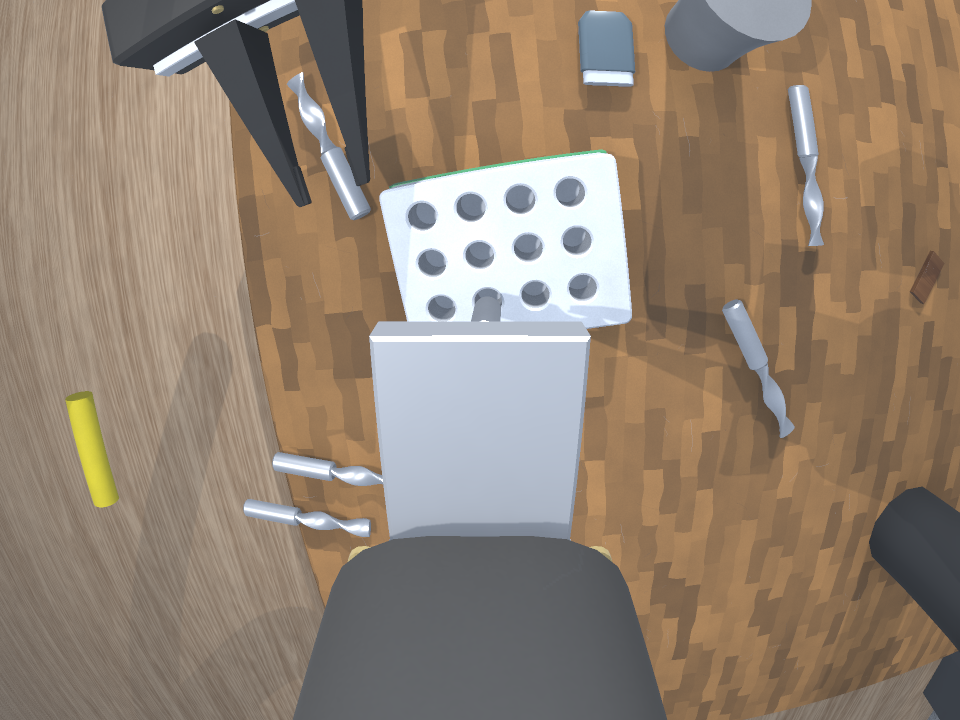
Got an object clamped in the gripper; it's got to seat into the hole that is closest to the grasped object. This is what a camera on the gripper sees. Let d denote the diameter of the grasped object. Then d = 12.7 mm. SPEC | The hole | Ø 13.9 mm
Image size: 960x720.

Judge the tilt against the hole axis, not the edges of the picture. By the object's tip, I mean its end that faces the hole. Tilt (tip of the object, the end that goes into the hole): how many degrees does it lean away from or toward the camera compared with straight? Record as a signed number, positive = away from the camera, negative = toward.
3°
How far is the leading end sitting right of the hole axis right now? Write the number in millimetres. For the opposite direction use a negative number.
0
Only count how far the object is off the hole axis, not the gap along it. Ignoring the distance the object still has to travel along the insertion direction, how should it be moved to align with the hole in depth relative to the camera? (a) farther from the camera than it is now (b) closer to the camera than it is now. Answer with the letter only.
a
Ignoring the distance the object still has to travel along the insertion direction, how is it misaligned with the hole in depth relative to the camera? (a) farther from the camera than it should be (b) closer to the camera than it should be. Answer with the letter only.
b
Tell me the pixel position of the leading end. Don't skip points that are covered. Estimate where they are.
x=487, y=308
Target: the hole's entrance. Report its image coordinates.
x=488, y=302
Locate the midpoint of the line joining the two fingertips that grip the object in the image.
x=479, y=359
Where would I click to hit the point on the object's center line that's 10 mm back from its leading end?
x=486, y=314
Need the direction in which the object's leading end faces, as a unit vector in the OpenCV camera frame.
[0.05, -0.36, 0.93]
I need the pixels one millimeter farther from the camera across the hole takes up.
1.9
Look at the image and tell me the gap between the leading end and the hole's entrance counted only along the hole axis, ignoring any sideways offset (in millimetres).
13
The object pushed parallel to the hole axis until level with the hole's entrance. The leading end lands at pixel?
x=488, y=300
